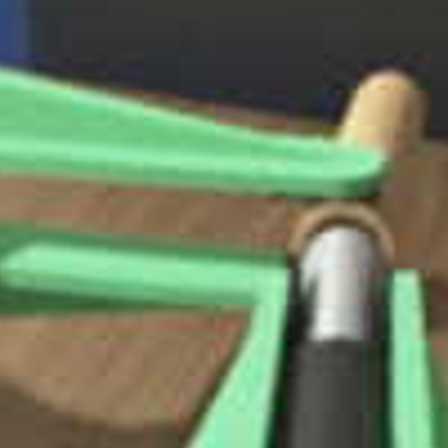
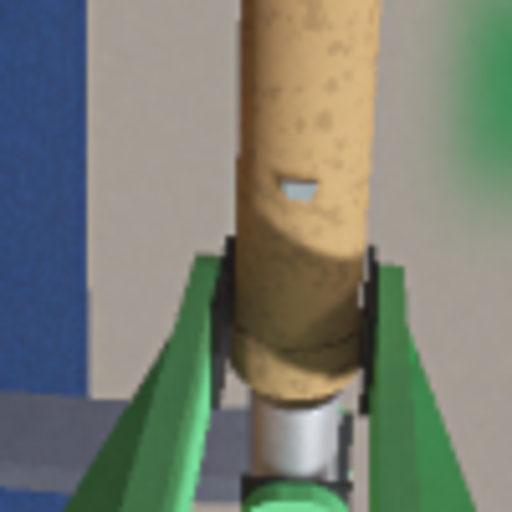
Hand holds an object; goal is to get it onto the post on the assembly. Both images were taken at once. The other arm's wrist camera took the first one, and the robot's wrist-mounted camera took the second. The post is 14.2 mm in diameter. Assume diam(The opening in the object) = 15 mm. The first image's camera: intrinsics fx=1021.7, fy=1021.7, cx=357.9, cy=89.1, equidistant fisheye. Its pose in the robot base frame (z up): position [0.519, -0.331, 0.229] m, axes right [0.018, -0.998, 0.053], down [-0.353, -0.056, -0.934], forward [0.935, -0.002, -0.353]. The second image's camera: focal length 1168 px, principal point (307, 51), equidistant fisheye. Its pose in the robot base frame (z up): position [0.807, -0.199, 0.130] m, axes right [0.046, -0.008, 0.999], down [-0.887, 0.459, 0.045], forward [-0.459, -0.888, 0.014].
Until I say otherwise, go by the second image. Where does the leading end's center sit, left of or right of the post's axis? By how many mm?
Left, 0.2 mm
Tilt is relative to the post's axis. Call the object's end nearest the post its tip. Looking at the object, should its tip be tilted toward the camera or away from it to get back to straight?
away
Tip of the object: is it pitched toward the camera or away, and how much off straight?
Toward, 7°
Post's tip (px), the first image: (344, 261)
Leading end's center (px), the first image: (344, 252)
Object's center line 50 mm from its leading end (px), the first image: (377, 149)
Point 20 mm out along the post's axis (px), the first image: (347, 212)
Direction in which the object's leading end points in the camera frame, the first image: [-0.14, 0.34, -0.93]
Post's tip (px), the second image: (295, 379)
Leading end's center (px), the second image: (295, 360)
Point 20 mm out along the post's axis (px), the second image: (300, 278)
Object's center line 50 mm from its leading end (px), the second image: (308, 48)
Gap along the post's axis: 4.0 mm
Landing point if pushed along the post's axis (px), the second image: (294, 380)
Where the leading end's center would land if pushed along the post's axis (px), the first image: (344, 262)
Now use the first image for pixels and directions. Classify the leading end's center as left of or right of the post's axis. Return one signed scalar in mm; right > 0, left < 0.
-0.1
